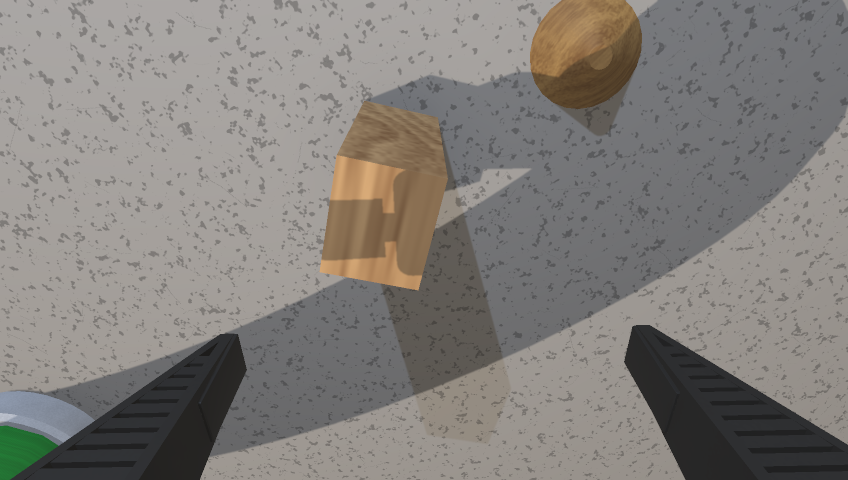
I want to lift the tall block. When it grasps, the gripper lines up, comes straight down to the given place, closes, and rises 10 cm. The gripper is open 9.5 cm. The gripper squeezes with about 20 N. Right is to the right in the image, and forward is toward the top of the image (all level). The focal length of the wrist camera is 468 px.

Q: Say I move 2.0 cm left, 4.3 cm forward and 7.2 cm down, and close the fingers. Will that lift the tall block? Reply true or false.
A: false
